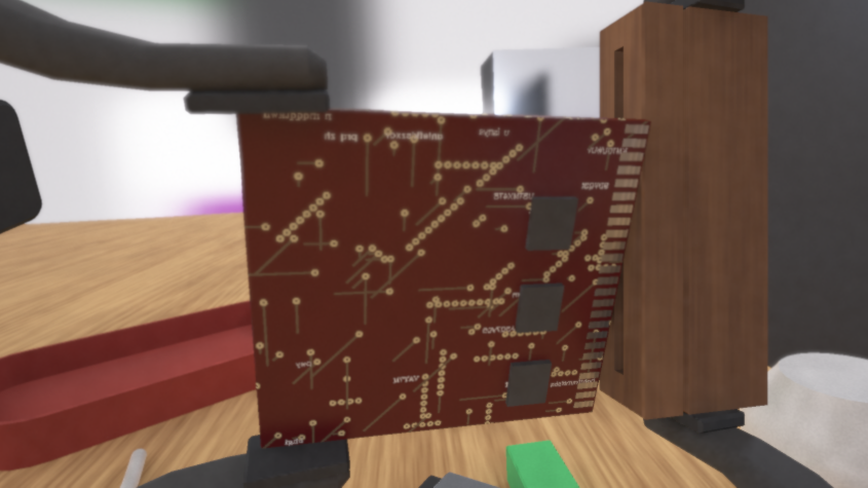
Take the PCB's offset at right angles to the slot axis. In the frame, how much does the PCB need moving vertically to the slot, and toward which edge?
11.1 mm, toward the top edge

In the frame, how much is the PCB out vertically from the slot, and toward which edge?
11.1 mm, toward the bottom edge

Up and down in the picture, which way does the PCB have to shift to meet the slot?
Up

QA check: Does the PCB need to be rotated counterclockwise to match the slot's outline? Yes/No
Yes

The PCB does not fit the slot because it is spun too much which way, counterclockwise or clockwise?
clockwise
